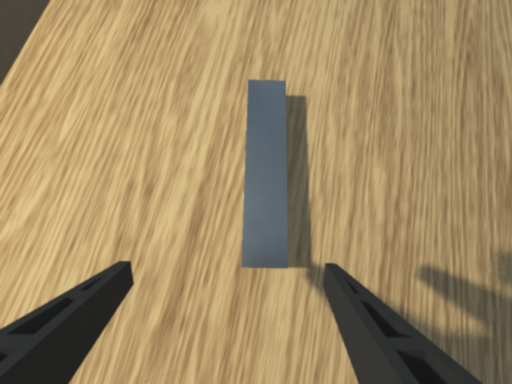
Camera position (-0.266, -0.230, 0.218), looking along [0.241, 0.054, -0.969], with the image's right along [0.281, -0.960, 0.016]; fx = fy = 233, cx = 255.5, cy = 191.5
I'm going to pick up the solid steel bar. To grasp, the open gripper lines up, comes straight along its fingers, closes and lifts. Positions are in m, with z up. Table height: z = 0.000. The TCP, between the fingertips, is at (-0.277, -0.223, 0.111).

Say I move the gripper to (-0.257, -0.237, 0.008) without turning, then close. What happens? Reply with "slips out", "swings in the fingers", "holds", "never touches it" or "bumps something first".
swings in the fingers

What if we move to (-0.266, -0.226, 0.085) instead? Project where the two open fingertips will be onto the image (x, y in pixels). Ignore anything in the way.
(168, 248) and (318, 250)

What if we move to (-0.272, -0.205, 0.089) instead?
(125, 249) and (280, 251)

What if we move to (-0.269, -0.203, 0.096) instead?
(116, 241) and (280, 243)

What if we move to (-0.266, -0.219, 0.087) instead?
(155, 246) and (307, 248)

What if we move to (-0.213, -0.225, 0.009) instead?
(217, 192) and (307, 194)

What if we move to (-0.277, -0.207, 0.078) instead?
(135, 259) and (279, 260)

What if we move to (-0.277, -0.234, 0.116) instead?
(151, 281) and (353, 283)
